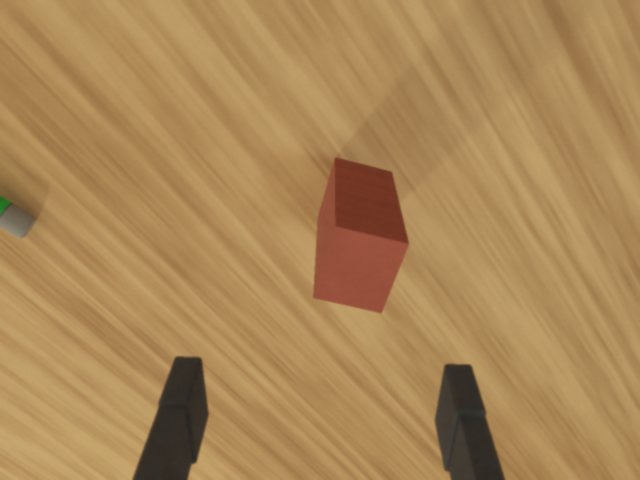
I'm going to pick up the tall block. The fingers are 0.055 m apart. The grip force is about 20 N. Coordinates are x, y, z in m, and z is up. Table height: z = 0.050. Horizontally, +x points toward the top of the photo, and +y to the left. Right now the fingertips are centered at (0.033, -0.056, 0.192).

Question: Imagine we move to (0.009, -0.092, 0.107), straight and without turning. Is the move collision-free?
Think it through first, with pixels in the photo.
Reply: Path of the gripper's tip: (322, 390) to (417, 274)
Height above the table: 0.142 m to 0.057 m
After 0.084 m, a finger hits the tall block at (335, 259).
Answer: No
